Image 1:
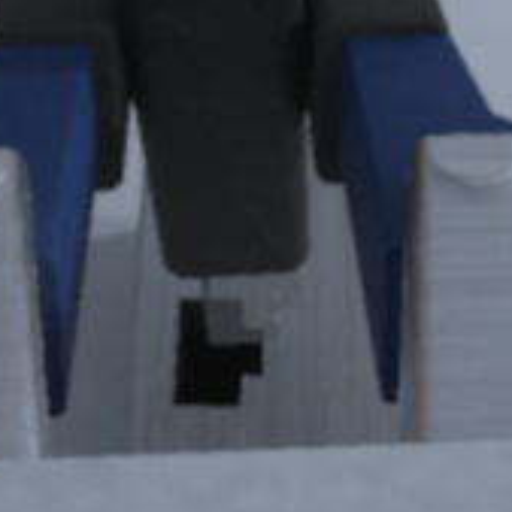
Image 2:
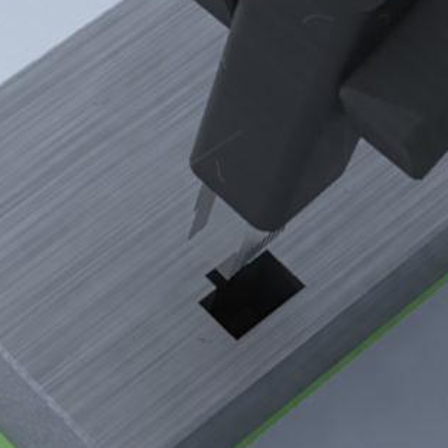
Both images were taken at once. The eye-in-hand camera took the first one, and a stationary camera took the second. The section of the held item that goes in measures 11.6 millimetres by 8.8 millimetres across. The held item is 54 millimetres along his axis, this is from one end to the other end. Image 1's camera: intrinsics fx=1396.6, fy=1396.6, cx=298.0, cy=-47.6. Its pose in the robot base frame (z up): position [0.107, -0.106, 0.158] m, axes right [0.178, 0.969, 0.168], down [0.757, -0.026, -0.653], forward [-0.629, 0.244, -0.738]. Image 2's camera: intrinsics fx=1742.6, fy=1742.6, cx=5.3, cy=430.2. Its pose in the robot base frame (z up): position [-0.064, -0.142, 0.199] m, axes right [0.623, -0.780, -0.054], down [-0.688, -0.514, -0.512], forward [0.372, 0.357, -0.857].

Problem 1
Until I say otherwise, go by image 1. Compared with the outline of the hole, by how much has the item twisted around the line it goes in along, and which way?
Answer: Anticlockwise, 3°.
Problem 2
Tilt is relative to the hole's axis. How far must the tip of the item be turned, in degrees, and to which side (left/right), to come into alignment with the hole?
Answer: 3 degrees, left
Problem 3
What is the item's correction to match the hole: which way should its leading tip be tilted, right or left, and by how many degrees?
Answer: Left, 3 degrees
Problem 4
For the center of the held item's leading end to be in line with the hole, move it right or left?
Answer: left
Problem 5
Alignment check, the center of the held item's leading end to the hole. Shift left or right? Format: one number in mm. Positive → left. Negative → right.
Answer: 3
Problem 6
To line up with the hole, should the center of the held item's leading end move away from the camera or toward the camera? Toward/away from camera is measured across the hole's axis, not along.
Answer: toward
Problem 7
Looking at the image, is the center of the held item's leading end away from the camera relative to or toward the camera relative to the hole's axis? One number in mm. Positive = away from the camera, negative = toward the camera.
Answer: 1
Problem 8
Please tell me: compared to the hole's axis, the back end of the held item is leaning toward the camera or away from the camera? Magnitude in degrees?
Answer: 0°
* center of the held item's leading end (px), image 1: (243, 288)
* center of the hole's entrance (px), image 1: (209, 351)
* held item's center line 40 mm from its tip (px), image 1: (217, 37)
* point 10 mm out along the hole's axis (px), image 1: (207, 305)
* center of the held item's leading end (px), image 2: (240, 232)
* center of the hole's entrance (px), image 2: (252, 294)
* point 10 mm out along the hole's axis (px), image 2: (266, 252)
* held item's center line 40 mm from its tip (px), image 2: (320, 28)
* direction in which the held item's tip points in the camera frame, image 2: [-0.07, 0.38, 0.92]
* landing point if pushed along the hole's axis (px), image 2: (225, 281)
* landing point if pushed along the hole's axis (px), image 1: (242, 341)
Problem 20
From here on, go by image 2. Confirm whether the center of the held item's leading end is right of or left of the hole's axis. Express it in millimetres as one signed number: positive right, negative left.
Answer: -4
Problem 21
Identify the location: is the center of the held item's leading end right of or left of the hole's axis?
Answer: left
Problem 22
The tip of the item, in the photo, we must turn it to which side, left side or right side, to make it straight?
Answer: right
